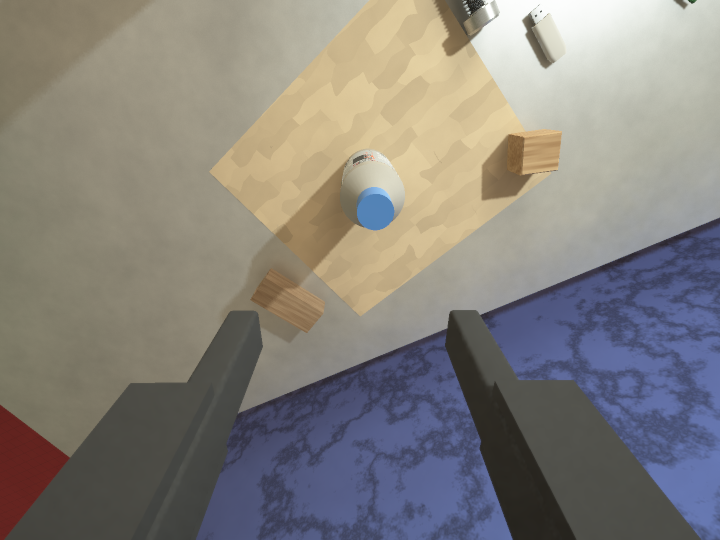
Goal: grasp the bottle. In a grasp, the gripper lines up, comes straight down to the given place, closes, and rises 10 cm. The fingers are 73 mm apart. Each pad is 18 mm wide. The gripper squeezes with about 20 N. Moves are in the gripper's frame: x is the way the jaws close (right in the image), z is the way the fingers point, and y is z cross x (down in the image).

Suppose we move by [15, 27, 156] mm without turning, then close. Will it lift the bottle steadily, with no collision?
No.

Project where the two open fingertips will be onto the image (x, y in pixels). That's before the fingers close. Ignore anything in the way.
[328, 247] and [415, 247]

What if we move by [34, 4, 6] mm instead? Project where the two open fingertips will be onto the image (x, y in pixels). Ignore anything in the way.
[347, 330] and [523, 329]

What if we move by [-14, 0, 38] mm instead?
[251, 284] and [400, 284]

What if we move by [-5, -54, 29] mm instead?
[251, 175] and [433, 176]

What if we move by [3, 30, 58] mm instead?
[296, 313] and [422, 313]

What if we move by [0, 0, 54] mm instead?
[285, 270] and [422, 270]

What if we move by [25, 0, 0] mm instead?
[324, 329] and [509, 329]

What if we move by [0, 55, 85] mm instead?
[300, 323] and [407, 322]

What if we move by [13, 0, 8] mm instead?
[297, 319] and [474, 318]
